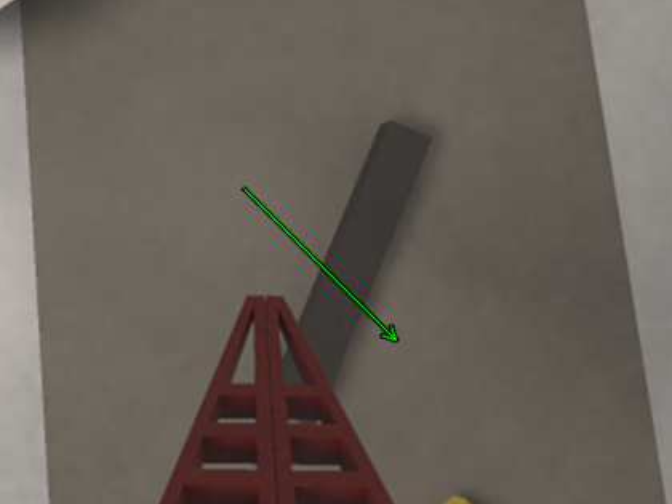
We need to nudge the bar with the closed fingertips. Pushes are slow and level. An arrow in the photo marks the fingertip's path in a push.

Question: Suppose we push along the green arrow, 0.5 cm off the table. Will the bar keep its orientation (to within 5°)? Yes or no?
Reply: No
